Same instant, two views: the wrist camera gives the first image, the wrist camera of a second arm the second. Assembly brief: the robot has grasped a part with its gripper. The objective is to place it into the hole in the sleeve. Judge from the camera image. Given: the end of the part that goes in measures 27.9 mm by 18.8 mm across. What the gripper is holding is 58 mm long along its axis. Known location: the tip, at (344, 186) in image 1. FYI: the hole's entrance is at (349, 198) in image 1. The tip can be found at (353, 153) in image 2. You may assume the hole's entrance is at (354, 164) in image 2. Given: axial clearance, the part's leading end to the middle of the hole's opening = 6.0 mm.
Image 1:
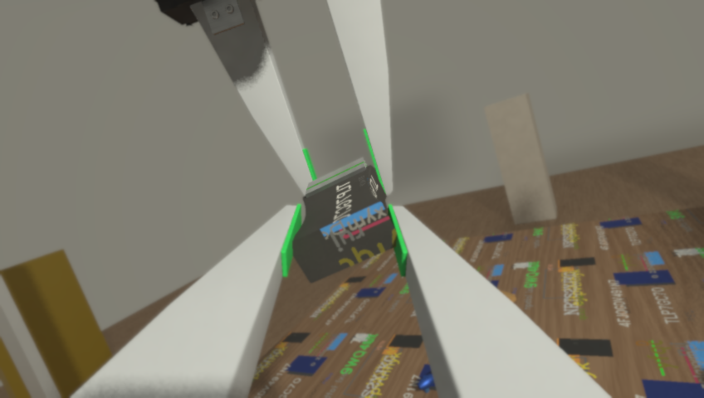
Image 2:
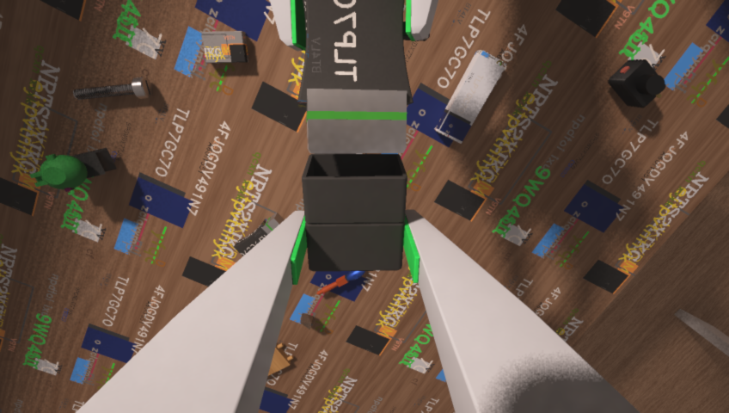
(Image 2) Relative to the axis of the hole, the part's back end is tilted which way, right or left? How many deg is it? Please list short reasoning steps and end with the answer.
Tip at (353, 153)
30 mm back along its center line: (352, 50)
If it were straight, that would be at (352, 47)
The difference has a component of 0.1 px right
At about 3.52 px/mm, that's 0.1 / 3.52 = 0.0 mm
Its back end leans asin(0.0 / 30) = 0° that way
Answer: 0°

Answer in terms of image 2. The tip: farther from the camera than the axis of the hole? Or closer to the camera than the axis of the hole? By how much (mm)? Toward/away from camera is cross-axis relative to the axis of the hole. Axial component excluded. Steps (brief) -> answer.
Tip at (353, 153), hole at (354, 164)
Gap along the axis ≈ 6.0 mm
Pushed straight in, it lands at (353, 171)
Its miss has a component of 6.8 px closer to the camera
Scale that way ≈ 1.1 px/mm
Offset = 6.8 / 1.1 = 6.2 mm
Answer: 6.2 mm closer

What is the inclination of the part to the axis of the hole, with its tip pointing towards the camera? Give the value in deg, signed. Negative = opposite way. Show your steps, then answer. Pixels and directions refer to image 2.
If it were straight, the part would be seen about 72° from end-on
It's seen about 89° from end-on
Its back end leans 89 - 72 = 17° farther from the camera, so its tip points closer to the camera
Answer: 17

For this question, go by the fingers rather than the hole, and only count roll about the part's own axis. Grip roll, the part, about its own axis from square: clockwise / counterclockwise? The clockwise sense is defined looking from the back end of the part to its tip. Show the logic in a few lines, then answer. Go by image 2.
Across its tip, its midline runs from (310, 153) to (395, 152)
Square in the fingers, that would run from (314, 153) to (395, 153)
So it's rolled about 27° counterclockwise
Answer: counterclockwise

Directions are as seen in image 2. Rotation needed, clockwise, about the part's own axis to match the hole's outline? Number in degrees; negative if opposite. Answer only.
8
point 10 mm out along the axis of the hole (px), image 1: (347, 199)
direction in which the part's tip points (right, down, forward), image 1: [-0.02, -0.35, 0.94]
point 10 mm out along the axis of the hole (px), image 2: (354, 134)
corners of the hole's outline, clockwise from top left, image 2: (312, 154), (396, 154), (403, 175), (305, 176)
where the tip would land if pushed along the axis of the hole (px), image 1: (345, 186)
